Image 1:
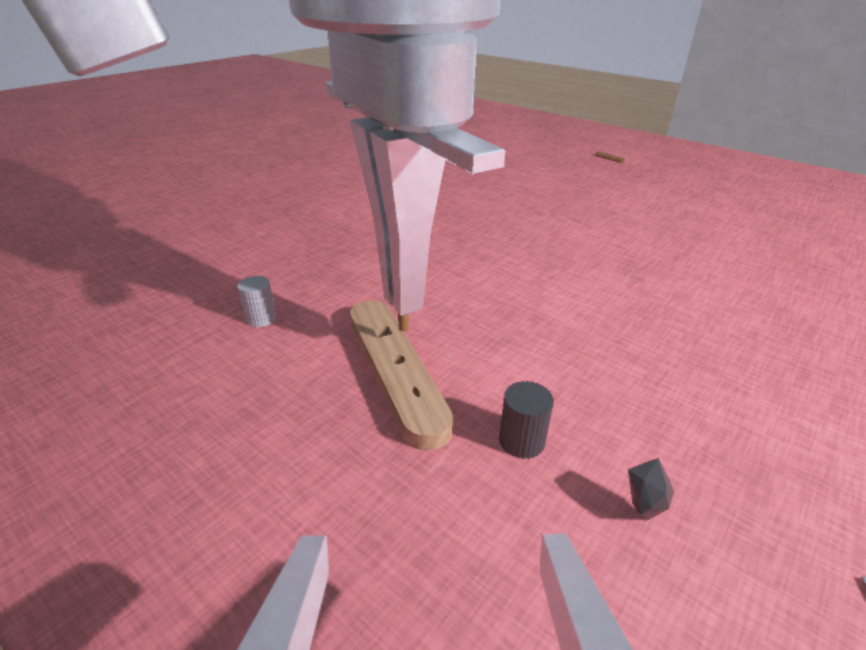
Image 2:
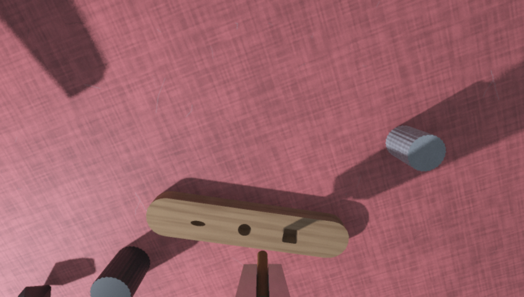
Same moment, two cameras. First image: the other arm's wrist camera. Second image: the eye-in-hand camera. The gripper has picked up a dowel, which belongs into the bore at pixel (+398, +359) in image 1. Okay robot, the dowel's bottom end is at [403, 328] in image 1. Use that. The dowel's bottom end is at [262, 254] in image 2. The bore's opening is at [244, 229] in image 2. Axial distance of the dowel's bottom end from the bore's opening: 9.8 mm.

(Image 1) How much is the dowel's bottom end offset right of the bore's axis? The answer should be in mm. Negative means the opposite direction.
+2.9

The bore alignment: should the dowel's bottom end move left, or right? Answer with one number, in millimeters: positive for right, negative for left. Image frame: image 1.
-2.9

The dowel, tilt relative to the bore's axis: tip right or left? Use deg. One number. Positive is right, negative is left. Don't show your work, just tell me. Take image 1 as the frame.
0

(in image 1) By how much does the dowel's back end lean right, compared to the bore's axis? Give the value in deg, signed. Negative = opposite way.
0

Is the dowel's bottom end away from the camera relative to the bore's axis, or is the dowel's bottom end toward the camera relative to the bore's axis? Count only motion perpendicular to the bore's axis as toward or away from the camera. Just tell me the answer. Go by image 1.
away
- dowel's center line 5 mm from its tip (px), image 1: [403, 320]
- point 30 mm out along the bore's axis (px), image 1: [396, 308]
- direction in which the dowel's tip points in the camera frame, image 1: [-0.01, 0.81, 0.59]
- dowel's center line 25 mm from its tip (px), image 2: [262, 291]
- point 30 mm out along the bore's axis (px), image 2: [240, 267]
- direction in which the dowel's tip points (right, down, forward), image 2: [0.00, -0.25, 0.97]
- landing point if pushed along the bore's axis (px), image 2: [262, 243]
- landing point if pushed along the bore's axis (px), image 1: [403, 344]

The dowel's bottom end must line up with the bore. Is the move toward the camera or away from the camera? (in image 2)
toward

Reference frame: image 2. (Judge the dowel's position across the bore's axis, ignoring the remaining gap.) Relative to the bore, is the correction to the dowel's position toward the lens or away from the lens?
Toward the lens
